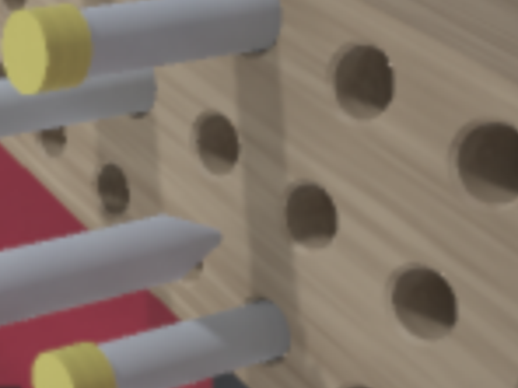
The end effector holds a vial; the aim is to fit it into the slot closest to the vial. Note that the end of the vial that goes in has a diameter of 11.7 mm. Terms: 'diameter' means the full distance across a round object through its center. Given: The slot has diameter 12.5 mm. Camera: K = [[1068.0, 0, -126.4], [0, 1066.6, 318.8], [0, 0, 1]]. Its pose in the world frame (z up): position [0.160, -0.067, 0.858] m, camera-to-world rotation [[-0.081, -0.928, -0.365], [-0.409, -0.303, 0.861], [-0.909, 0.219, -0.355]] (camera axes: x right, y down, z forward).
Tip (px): (216, 236)
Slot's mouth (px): (306, 218)
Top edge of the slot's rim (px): (298, 185)
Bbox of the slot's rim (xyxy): [281, 184, 333, 251]
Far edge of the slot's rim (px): (282, 223)
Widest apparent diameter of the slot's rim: 68 px
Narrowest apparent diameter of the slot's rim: 51 px
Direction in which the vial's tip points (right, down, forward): [0.91, -0.22, 0.36]
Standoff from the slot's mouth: 20 mm
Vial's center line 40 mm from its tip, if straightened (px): (20, 283)
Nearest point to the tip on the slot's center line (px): (219, 239)
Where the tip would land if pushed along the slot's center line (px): (303, 215)

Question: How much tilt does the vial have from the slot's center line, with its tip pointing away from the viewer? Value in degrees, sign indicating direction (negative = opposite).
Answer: 0.0

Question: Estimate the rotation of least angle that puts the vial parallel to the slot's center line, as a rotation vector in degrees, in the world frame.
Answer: [0, 0, 0]

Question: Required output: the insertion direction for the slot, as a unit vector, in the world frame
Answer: [0.00, 0.00, -1.00]

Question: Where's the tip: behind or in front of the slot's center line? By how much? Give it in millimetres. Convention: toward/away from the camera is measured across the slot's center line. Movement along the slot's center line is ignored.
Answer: Behind, 1 mm

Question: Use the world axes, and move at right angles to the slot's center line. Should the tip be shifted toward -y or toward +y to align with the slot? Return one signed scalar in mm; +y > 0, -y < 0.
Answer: -1
